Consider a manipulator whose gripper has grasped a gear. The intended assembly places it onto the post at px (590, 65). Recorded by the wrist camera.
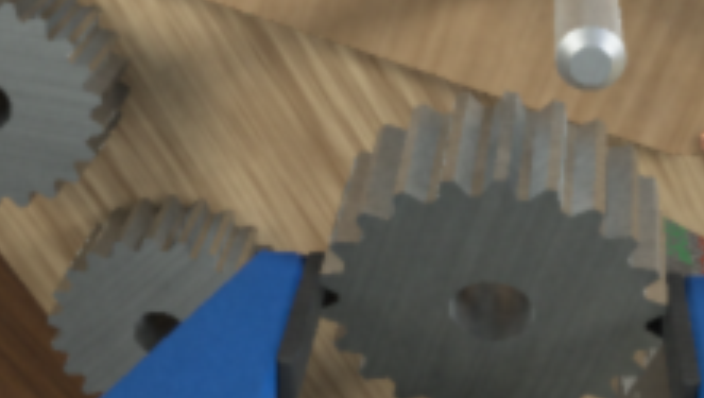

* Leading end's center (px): [503, 218]
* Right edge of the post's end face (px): [612, 65]
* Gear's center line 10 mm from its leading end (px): [495, 279]
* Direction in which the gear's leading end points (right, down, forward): [0.05, -0.55, 0.84]
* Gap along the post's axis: 12 mm
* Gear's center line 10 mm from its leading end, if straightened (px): [500, 265]

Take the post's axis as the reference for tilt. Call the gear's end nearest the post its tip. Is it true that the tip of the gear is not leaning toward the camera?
No

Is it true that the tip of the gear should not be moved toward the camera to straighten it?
Yes

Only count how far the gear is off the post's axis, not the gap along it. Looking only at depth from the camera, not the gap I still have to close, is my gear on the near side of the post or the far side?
It's on the far side.

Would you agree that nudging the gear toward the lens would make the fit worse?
No

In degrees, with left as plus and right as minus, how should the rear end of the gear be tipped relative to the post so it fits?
-3°

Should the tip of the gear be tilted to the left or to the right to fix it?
The tip should be tilted to the left.
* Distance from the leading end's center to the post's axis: 19 mm
